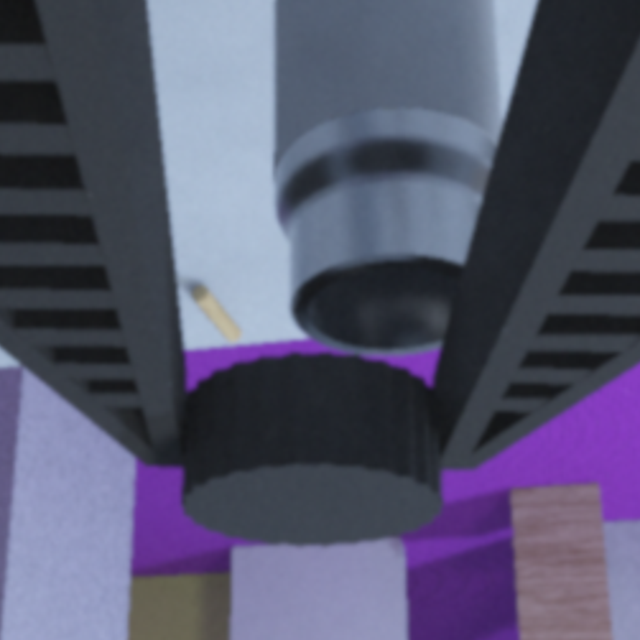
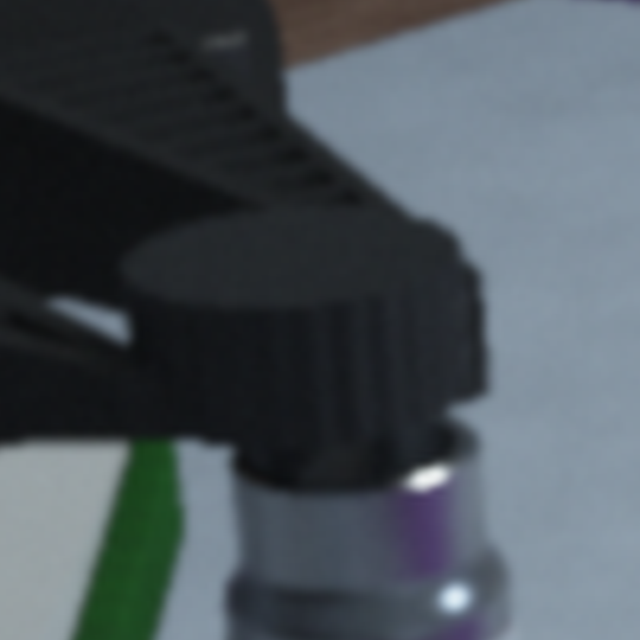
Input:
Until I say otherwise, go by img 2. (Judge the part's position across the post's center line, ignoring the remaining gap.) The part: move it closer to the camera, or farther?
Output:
Farther
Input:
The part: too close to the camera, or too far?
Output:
Too close
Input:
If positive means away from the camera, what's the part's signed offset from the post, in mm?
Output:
-10.3 mm
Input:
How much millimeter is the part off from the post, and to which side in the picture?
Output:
4.2 mm to the left
